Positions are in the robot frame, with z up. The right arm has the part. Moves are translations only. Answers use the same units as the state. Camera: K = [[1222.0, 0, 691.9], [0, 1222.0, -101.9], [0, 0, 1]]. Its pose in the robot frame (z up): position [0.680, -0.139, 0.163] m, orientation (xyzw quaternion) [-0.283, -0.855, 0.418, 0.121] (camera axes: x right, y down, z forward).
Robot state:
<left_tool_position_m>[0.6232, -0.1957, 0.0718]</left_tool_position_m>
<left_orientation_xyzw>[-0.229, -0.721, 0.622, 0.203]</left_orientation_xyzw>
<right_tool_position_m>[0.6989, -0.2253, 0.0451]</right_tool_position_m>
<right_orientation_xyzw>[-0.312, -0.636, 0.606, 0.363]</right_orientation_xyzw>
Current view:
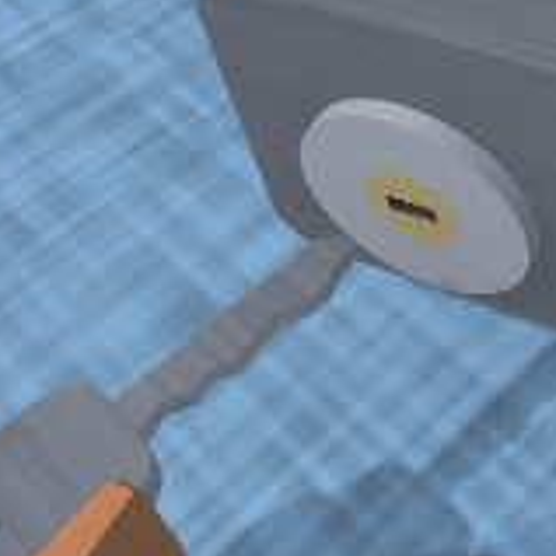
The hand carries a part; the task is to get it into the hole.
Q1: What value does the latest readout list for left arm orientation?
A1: [-0.229, -0.721, 0.622, 0.203]

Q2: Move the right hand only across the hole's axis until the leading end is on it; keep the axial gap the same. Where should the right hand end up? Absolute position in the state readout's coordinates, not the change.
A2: [0.6971, -0.2225, 0.0442]
